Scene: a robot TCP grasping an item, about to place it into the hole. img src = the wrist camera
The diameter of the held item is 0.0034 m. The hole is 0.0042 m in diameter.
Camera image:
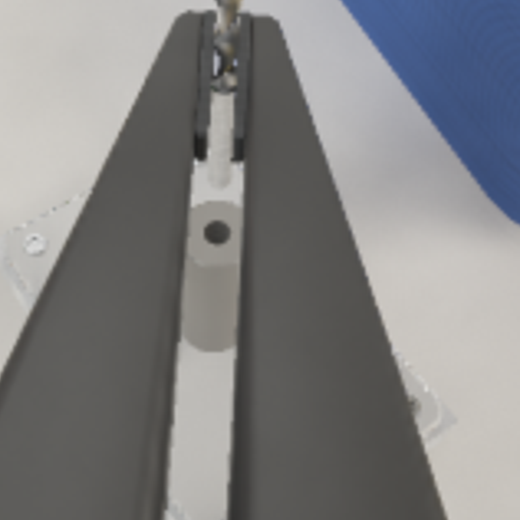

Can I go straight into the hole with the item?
Yes. It's lined up and straight, so guide it straight in.
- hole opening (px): (217, 232)
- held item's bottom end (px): (219, 179)
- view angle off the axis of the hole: 28 degrees
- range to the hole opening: 16.9 cm
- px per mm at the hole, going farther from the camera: 5.8
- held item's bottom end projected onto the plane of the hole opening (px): (217, 234)
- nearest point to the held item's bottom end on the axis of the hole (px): (219, 177)
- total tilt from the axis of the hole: 0 degrees
